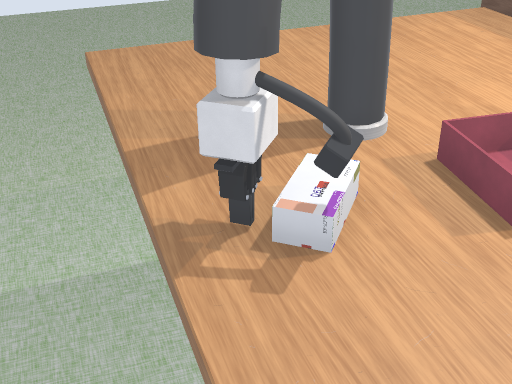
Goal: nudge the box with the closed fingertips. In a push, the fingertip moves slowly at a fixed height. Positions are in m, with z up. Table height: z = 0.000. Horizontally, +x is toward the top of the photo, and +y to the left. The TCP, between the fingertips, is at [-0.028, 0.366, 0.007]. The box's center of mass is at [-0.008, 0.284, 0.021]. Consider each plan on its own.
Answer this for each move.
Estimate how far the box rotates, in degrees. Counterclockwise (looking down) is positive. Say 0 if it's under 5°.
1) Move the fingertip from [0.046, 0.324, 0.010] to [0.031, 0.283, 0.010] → -21
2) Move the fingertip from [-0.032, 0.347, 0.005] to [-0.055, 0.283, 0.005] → 43
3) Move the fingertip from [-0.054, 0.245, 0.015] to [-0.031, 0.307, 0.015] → -39
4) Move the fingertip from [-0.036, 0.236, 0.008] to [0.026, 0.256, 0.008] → 21
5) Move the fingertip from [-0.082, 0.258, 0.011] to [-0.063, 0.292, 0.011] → -21
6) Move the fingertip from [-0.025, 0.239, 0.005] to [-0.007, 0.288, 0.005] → 0
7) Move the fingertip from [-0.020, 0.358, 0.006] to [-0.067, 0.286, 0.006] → 43
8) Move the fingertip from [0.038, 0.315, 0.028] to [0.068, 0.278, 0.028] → -13
